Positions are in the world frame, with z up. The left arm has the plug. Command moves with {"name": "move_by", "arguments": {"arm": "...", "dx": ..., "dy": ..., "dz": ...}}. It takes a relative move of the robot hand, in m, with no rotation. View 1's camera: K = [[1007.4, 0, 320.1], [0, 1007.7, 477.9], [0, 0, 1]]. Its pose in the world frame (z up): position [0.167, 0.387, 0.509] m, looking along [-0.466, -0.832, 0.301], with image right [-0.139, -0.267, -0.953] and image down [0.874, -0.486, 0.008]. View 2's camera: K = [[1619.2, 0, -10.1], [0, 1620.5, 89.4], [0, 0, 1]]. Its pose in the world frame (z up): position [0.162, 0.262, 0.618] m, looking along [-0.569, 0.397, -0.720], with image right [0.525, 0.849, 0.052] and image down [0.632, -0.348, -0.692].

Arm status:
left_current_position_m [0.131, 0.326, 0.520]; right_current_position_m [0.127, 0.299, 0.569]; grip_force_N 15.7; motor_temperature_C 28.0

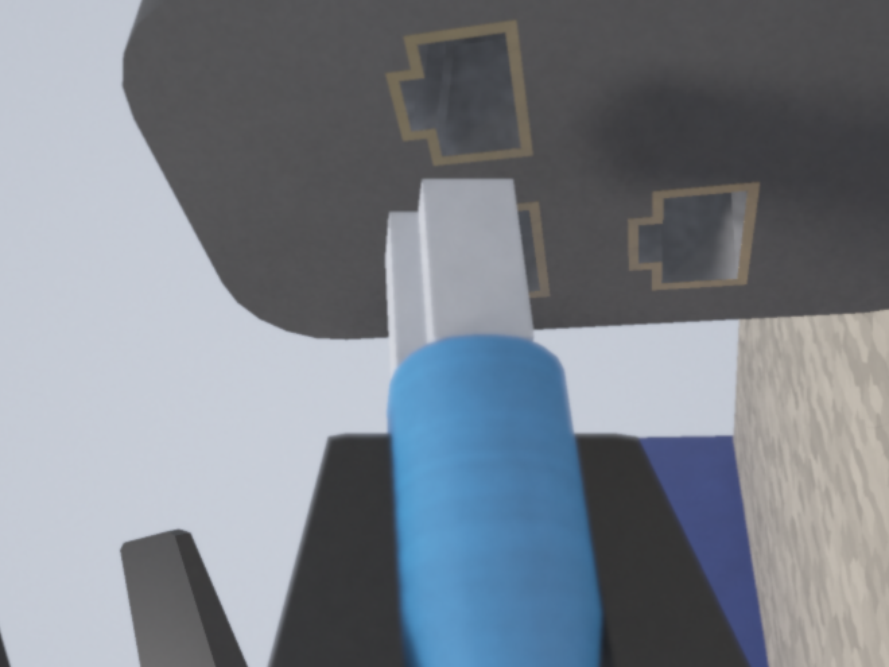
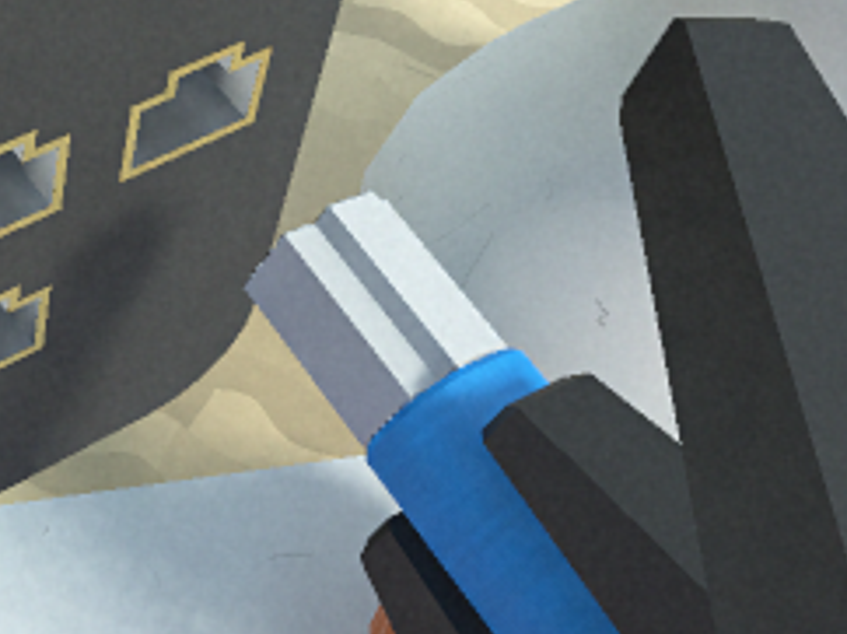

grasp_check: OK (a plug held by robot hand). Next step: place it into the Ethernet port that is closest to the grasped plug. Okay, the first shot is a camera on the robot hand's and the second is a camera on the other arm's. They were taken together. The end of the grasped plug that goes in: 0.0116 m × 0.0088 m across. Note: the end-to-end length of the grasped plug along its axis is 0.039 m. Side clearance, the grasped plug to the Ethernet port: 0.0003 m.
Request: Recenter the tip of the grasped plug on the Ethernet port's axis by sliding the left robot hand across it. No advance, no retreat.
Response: {"name": "move_by", "arguments": {"arm": "left", "dx": 0.000, "dy": 0.000, "dz": 0.000}}

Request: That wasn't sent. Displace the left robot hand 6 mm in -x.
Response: {"name": "move_by", "arguments": {"arm": "left", "dx": -0.006, "dy": 0.000, "dz": 0.000}}
